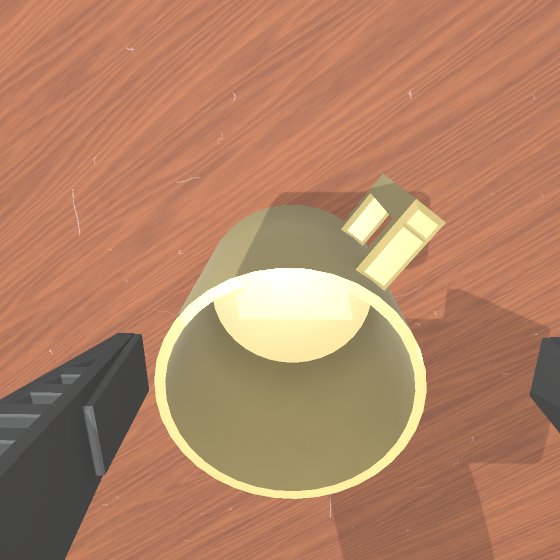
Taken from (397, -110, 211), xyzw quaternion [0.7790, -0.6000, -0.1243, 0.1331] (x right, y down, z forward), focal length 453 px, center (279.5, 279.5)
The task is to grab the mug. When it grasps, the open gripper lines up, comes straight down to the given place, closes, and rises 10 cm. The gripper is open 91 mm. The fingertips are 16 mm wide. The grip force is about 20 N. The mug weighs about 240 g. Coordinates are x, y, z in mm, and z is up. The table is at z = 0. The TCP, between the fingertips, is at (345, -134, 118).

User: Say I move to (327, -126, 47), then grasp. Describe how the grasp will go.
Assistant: It's held firmly, and lifts cleanly.

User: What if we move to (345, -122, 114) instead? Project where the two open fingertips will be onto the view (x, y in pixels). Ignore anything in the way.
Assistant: (103, 340) and (477, 344)

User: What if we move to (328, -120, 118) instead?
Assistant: (81, 407) and (449, 413)

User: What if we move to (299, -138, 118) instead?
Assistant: (137, 506) and (472, 514)

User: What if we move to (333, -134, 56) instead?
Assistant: (193, 301) and (437, 303)

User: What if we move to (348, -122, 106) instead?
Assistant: (116, 314) and (470, 317)
